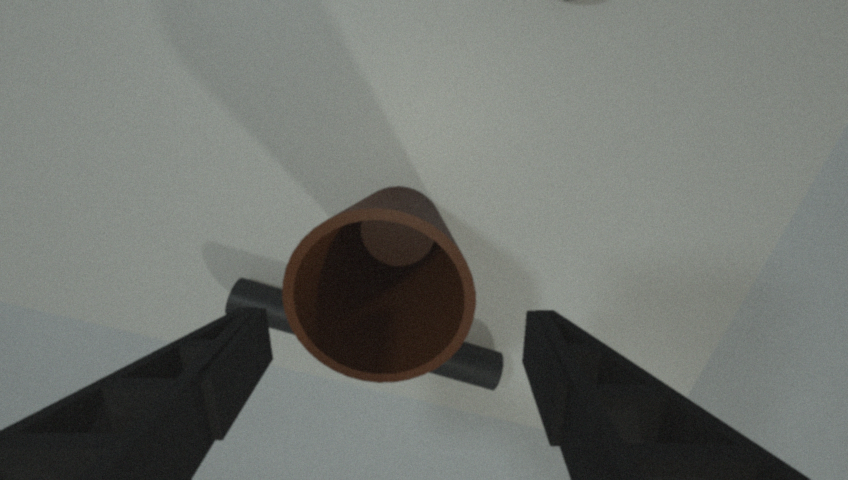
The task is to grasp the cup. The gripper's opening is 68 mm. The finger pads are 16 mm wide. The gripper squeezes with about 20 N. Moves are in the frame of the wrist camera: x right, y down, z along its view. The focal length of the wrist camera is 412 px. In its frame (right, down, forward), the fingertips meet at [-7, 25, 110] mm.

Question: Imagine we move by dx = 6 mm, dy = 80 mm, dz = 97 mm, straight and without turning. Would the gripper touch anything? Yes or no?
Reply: No

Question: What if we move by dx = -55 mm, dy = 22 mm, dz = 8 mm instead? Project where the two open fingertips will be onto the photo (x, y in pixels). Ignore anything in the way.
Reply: [90, 403] and [323, 407]

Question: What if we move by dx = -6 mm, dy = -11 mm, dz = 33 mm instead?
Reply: [288, 280] and [483, 282]

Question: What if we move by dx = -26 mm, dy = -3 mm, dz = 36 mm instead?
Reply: [234, 302] and [424, 303]

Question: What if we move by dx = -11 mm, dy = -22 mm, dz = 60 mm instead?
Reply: [298, 248] and [462, 249]
